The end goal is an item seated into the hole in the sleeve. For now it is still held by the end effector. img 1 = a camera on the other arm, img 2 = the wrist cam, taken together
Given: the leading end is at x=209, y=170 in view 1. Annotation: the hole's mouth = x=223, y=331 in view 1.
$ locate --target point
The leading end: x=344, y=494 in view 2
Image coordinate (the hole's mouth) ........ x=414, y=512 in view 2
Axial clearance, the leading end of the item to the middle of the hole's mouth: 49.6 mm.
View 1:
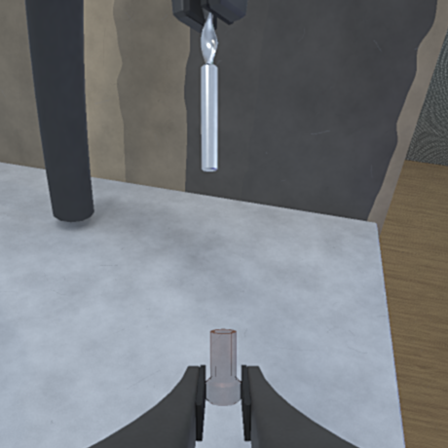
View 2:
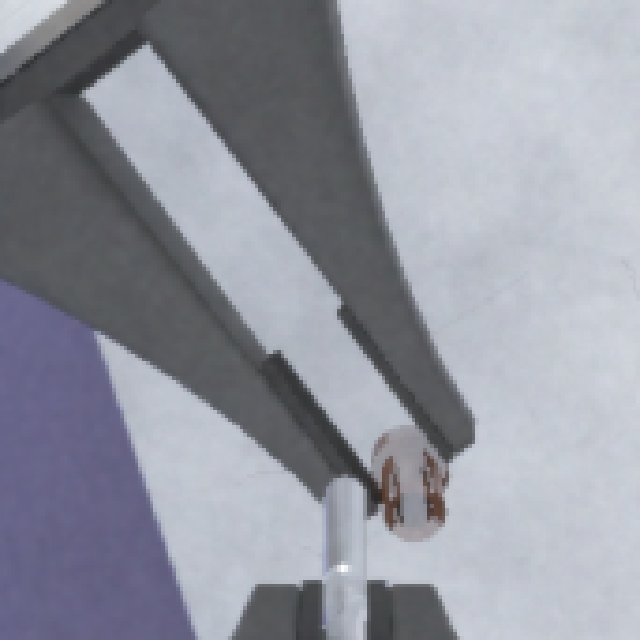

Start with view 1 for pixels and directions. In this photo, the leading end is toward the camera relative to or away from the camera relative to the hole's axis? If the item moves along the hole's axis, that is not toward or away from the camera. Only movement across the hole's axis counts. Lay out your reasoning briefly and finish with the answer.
View 1: leading end at x=209, y=170, hole at x=223, y=331
View 2: leading end at x=344, y=494, hole at x=414, y=512
Let g be the gap along the axis, d the offset away from view 1's camera, and s the offset to the right in view 1
s ≈ -4.1 mm
In view 1 it looks 44.5 mm out along the axis: 0.98 g + 0.19 d = 44.5
In view 2 it looks -2.8 mm out along the axis: 0.34 g + 0.81 d + 0.48 s = -2.8
Solving: g = 49.6 mm, d = -21.9 mm
So: Toward
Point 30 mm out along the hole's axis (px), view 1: x=223, y=241
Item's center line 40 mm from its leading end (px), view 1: x=209, y=18
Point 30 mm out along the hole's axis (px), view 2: x=423, y=593
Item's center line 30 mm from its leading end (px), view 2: x=344, y=598
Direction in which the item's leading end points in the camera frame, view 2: [0.00, -0.24, 0.97]
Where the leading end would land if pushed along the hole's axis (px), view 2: x=345, y=377
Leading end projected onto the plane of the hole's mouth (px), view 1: x=210, y=346

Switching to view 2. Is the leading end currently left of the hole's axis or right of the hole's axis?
Left

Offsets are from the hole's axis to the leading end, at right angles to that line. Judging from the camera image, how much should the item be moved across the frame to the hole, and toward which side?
8.6 mm toward the right
